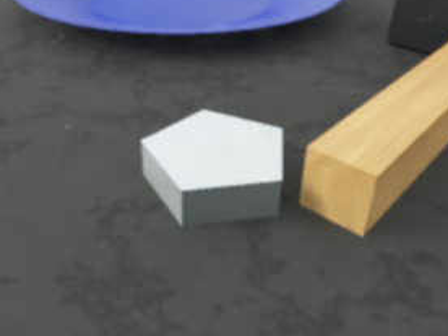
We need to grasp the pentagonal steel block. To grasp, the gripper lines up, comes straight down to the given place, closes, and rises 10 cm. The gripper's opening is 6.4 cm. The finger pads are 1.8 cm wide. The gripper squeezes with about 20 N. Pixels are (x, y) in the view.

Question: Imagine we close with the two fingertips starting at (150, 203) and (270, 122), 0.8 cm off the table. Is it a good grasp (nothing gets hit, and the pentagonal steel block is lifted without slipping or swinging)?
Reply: Yes.
